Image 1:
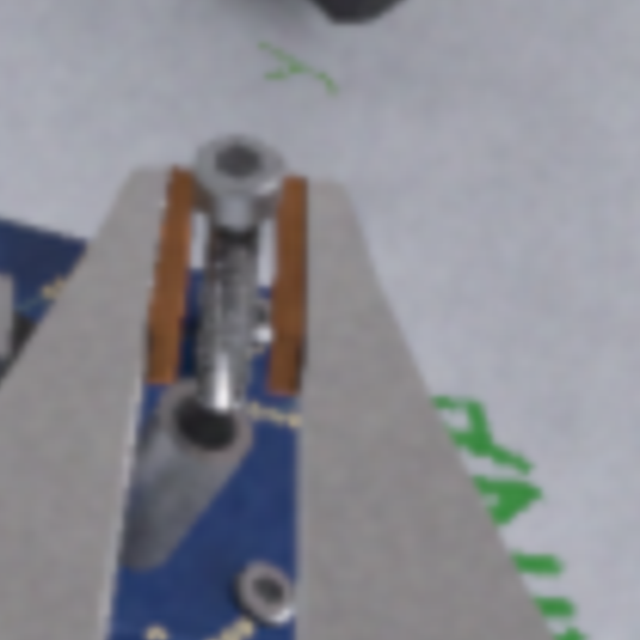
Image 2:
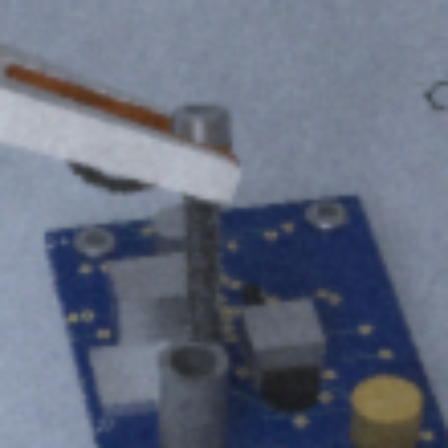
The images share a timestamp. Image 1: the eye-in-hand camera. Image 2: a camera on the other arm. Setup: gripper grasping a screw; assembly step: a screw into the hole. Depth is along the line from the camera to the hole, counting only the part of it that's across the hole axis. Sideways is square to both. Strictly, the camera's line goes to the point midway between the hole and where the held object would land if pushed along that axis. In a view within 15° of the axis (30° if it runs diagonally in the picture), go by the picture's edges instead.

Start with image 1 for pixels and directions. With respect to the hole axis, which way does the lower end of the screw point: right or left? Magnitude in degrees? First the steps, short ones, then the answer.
Lower end at (220, 391)
20 mm back along its center line: (235, 203)
If it were straight, that would be at (338, 228)
The difference has a component of 97.4 px left
At about 14.67 px/mm, that's 97.4 / 14.67 = 6.6 mm
Its top leans asin(6.6 / 20) = 19° that way, so its lower end points right
Answer: 19° right

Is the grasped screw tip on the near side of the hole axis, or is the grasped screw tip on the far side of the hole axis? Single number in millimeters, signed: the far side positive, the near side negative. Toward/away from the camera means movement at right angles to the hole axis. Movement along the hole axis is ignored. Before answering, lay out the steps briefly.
Image 1: lower end at (220, 391), hole at (205, 422)
Image 2: lower end at (203, 342), hole at (192, 361)
Let g be the gap along the axis, d the offset away from image 1's camera, and s the offset to the right in image 1
s ≈ -0.4 mm
In image 1 it looks 2.5 mm out along the axis: 0.68 g + 0.73 d = 2.5
In image 2 it looks 2.0 mm out along the axis: 0.78 g - 0.19 d - 0.6 s = 2.0
Solving: g = 2.5 mm, d = 1.1 mm
Answer: 1.1
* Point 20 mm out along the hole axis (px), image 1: (321, 262)
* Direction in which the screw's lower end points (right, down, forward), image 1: [0.00, 0.71, 0.71]
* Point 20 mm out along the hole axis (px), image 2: (193, 202)
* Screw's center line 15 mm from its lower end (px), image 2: (202, 199)
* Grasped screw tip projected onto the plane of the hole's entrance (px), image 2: (203, 360)
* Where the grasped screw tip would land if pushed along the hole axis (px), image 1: (207, 410)
